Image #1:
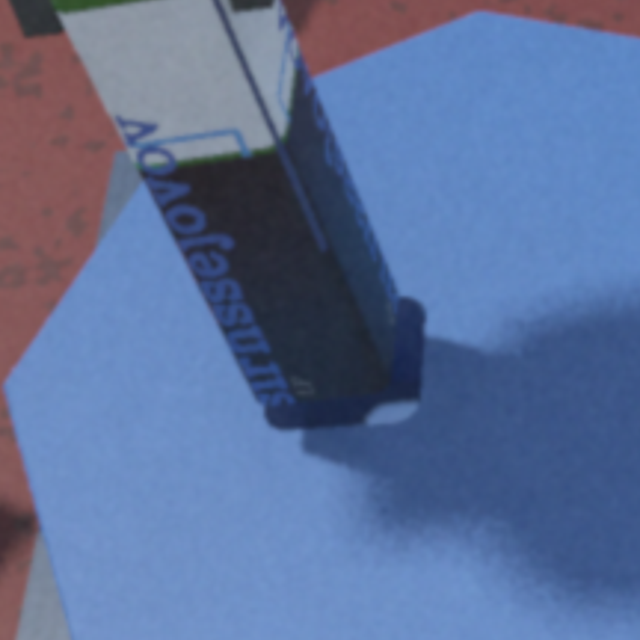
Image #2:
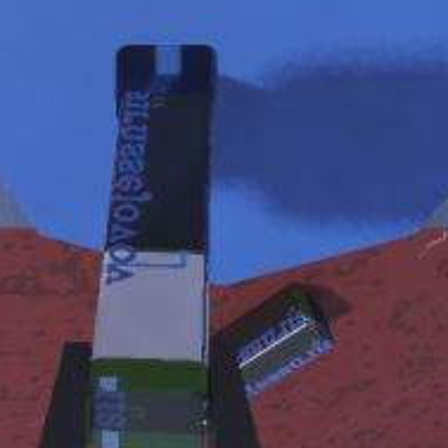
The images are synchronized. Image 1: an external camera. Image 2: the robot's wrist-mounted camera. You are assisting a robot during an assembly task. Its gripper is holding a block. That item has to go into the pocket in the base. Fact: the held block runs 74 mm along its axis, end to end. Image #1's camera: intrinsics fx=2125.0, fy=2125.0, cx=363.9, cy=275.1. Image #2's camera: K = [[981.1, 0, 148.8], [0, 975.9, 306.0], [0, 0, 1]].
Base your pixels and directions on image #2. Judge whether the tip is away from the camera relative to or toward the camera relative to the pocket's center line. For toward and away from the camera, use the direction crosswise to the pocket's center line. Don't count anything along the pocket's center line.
away
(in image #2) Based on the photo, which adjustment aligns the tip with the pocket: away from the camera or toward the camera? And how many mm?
toward, 3.9 mm
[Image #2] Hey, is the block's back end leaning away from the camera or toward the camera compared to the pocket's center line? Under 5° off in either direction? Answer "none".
none
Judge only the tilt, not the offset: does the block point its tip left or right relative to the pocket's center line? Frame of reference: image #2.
right
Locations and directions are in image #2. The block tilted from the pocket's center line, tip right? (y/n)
yes
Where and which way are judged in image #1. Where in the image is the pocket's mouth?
(345, 362)
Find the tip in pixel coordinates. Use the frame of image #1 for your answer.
(328, 346)
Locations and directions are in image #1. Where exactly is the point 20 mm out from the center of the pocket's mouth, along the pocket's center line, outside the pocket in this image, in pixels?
(308, 265)
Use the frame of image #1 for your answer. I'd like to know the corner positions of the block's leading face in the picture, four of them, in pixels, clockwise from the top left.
(271, 303), (397, 287), (388, 391), (257, 406)
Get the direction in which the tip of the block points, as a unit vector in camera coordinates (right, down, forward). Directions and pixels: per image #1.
[0.27, 0.65, 0.71]
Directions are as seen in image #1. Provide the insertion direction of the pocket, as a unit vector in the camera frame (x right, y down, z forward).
[0.22, 0.64, 0.74]
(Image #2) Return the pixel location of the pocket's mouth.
(165, 87)
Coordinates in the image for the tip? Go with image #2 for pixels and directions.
(166, 128)
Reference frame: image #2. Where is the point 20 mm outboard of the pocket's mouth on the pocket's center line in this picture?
(166, 150)
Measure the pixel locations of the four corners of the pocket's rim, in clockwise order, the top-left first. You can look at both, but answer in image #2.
(113, 44), (219, 44), (213, 126), (116, 126)
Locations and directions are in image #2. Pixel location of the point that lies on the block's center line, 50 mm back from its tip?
(154, 310)
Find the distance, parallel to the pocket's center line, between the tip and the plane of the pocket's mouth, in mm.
8.5 mm
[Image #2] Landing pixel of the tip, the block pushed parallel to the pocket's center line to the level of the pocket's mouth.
(165, 102)
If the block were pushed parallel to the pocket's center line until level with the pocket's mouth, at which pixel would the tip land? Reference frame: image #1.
(343, 386)
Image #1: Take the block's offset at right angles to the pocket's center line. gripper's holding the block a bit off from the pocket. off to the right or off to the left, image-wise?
to the left
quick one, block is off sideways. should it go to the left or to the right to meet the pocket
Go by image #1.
to the right
